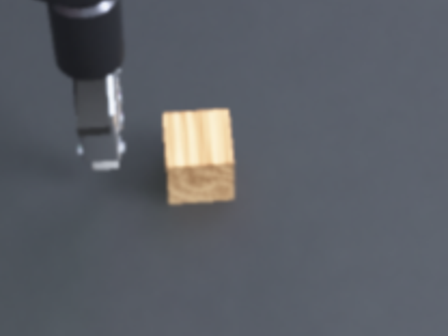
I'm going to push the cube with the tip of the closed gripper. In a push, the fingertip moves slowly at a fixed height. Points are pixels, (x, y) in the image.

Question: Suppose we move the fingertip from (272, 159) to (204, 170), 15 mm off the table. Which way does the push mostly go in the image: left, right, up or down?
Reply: left

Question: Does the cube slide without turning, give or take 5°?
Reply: No
